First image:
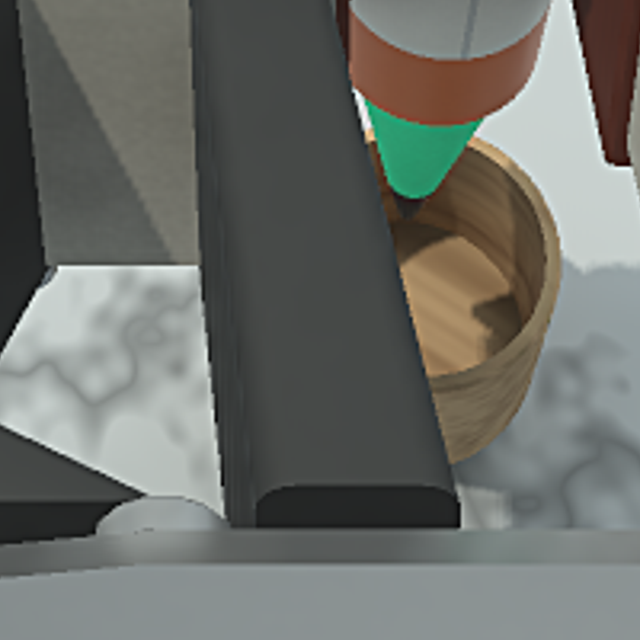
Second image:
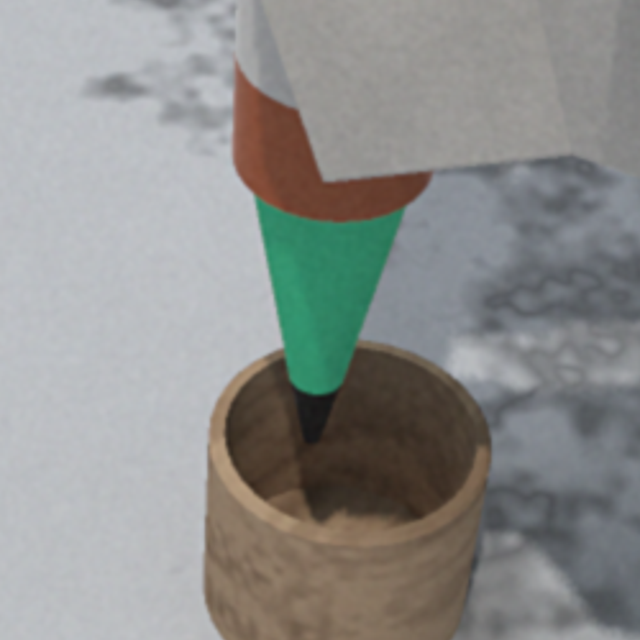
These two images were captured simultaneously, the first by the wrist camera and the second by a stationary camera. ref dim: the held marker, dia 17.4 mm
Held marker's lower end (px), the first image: (407, 212)
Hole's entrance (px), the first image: (419, 249)
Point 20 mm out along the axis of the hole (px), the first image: (432, 158)
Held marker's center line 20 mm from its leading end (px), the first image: (422, 116)
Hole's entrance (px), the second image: (350, 435)
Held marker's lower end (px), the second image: (311, 438)
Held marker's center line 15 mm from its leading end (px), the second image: (320, 326)
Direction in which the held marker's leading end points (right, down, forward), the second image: [-0.05, 0.67, 0.74]
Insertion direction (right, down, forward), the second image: [-0.06, 0.66, 0.75]
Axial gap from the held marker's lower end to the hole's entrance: 0.2 mm
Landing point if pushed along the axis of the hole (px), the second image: (311, 439)
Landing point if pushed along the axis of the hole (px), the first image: (407, 212)

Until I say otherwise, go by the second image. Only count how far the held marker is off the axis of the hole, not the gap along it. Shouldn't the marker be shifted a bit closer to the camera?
No

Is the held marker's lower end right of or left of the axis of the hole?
Left

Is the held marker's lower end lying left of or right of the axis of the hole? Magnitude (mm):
3.8 mm left
